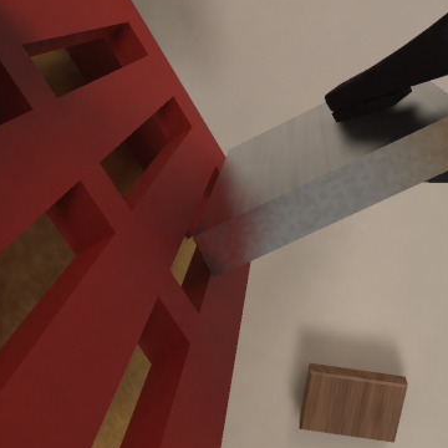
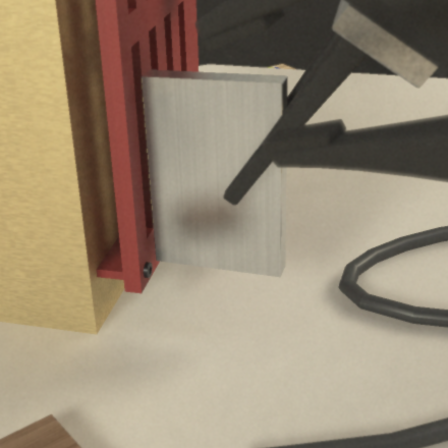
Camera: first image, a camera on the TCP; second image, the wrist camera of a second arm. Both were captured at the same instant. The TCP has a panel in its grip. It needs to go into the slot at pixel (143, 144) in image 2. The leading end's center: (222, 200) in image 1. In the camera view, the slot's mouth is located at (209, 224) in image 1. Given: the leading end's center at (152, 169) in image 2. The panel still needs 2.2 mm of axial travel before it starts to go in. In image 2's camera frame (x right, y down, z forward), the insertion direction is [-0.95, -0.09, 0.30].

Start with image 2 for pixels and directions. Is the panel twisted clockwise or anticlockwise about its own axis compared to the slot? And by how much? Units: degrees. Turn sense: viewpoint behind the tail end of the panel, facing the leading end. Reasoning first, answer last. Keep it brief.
Across its leading end, its midline runs from (145, 73) to (159, 255)
Matched to the slot, that would run from (145, 73) to (159, 255)
So it's rolled about 0°
Answer: 0°

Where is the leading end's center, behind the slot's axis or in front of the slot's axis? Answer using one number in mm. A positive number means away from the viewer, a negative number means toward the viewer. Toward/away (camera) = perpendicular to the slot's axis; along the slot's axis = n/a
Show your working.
Image 2: leading end at (152, 169), slot at (143, 144)
Image 1: leading end at (222, 200), slot at (209, 224)
Let g be the gap along the axis, d the offset away from image 2's camera, and s the offset downward in image 2
s ≈ 7.5 mm
In image 2 it looks 3.3 mm out along the axis: 0.95 g + 0.31 d - 0.01 s = 3.3
In image 1 it looks -2.4 mm across the axis (down is positive): -0.98 d + 0.22 s = -2.4
Solving: g = 2.2 mm, d = 4.1 mm
Answer: 4.1

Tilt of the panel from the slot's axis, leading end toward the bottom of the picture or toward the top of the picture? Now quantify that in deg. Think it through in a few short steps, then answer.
Leading end at (152, 169)
30 mm back along its center line: (248, 178)
If it were straight, that would be at (250, 176)
The difference has a component of 2.4 px toward the bottom of the picture
At about 3.43 px/mm, that's 2.4 / 3.43 = 0.7 mm
Its tail end leans asin(0.7 / 30) = 1° that way, so its leading end points toward the top of the picture
Answer: 1° up

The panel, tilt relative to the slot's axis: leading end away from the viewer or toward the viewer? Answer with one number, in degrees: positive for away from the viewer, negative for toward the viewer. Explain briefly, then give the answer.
If it were straight, the panel would be seen about 73° from end-on
It's seen about 69° from end-on
Its tail end leans 73 - 69 = 4° toward the viewer, so its leading end points away from the viewer
Answer: 4

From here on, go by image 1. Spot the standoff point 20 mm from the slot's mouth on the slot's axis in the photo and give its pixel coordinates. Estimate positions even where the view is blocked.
(314, 165)

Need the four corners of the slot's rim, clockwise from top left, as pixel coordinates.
(215, 165), (233, 195), (199, 314), (169, 269)

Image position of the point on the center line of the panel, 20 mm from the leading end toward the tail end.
(325, 151)

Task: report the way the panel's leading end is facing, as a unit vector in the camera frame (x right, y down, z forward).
[-0.89, 0.41, 0.19]

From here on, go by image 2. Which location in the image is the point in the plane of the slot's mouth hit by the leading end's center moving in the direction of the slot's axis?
(145, 169)

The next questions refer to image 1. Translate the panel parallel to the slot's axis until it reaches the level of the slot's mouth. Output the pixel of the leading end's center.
(212, 206)

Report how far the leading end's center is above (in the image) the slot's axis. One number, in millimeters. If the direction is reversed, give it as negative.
2.3

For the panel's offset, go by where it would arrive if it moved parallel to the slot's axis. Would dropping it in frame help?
Yes
